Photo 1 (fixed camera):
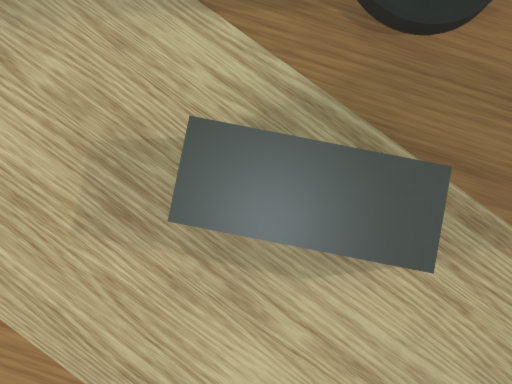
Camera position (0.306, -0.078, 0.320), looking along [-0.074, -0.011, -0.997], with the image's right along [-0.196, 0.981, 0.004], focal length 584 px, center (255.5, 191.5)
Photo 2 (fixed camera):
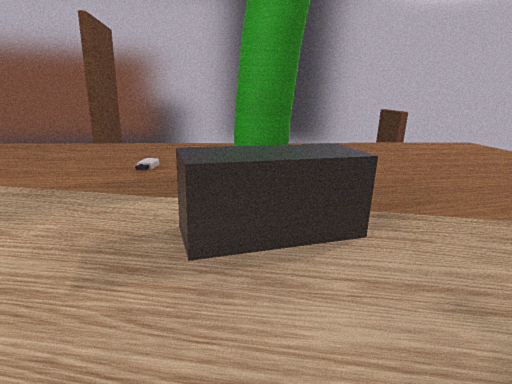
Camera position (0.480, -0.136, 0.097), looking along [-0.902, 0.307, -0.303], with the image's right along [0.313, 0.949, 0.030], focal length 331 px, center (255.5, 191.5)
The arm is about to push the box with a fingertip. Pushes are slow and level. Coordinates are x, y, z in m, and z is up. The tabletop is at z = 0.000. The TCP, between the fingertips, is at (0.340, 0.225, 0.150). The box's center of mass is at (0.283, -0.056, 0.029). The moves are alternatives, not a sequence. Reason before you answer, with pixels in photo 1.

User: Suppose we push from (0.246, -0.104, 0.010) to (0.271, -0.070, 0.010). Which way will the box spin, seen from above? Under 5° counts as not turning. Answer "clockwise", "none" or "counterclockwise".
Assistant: Center of mass: (304, 197)
Path: (227, 115) to (281, 173)
Looking along the push, its line passes 0.002 m left of the center of mass.
The fingertip meets that side 54° from head-on, so it slides along it, and the force ends up right of the center of mass.
That turns it counterclockwise.
Answer: counterclockwise

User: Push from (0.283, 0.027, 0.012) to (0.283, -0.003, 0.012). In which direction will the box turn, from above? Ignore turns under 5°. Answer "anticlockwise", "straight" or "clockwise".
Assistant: Center of mass: (304, 197)
Path: (457, 230) to (400, 219)
The line of the push goes through the center of mass.
That leaves almost no lever to turn it.
Answer: straight

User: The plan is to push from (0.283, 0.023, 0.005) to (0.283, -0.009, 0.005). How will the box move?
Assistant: Center of mass: (304, 197)
Path: (445, 229) to (387, 217)
The line of the push goes through the center of mass.
That leaves almost no lever to turn it.
Answer: It slides along with almost no turn.
